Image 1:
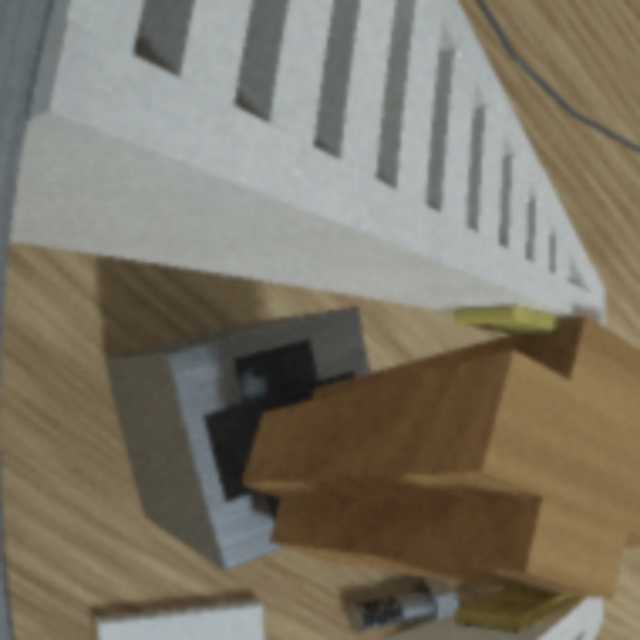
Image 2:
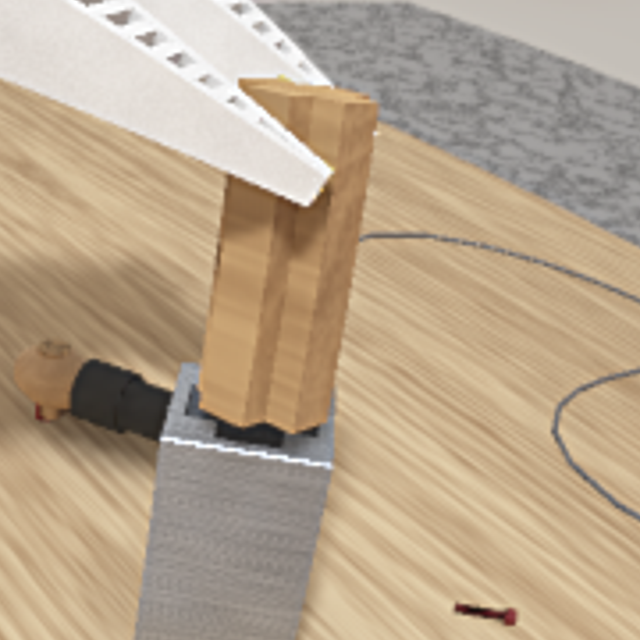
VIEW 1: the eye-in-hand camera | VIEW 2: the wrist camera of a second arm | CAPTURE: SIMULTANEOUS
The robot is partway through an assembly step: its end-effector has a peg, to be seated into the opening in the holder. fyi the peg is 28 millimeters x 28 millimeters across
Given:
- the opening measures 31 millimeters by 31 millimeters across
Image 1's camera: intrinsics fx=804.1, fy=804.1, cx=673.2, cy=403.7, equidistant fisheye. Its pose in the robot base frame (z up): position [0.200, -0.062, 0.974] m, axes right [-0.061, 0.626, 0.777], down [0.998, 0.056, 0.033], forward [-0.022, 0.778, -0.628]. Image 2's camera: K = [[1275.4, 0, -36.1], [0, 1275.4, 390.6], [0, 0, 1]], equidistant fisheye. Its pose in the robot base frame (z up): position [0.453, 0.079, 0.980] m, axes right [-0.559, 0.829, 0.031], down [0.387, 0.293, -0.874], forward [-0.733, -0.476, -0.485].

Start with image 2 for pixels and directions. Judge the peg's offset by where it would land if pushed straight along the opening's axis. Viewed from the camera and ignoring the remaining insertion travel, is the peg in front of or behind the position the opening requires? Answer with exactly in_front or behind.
in_front
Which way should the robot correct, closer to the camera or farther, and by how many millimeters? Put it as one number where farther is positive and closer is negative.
+7.7 mm
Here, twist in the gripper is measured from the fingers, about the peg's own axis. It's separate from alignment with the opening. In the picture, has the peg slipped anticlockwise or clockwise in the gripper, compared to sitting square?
clockwise
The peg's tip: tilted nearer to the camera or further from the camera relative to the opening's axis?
nearer
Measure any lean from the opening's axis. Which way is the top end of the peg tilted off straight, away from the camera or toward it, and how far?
Away from the camera, 8 degrees
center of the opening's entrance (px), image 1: (291, 433)
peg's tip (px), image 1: (322, 475)
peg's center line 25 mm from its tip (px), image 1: (389, 471)
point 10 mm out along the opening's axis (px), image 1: (314, 437)
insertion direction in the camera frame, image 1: [-0.78, -0.03, 0.63]
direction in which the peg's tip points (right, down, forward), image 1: [-0.76, 0.10, 0.65]
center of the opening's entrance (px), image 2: (253, 410)
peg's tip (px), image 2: (261, 405)
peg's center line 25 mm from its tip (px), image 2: (278, 298)
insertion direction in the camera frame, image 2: [-0.03, 0.87, 0.48]
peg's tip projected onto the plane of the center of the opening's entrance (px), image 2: (257, 427)
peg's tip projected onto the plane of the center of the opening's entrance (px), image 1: (308, 472)
